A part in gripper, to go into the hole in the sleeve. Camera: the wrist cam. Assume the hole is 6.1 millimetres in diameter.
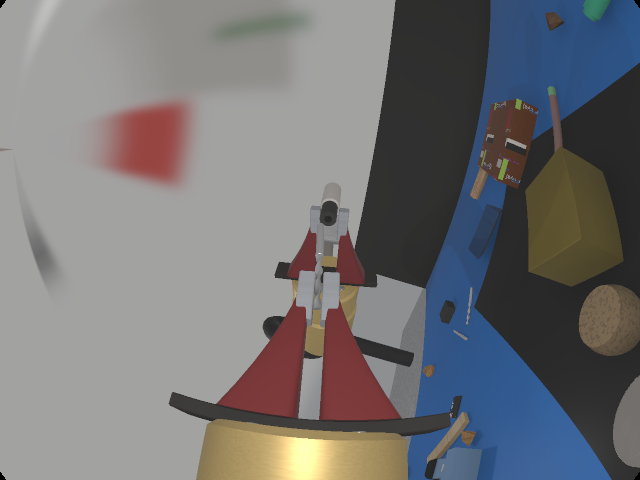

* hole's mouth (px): (328, 219)
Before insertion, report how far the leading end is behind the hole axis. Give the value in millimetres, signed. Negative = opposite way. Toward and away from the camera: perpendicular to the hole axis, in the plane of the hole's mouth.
-8.1
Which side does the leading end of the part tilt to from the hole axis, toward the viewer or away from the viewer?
toward
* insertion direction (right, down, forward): [0.11, -0.61, 0.78]
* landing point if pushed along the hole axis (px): (323, 209)
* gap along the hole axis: 21.1 mm
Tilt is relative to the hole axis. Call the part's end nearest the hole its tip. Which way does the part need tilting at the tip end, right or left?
Right
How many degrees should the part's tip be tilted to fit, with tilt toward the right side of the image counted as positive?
5.5°
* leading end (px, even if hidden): (320, 225)
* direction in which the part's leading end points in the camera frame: [0.02, -0.66, 0.75]
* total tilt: 5.9°
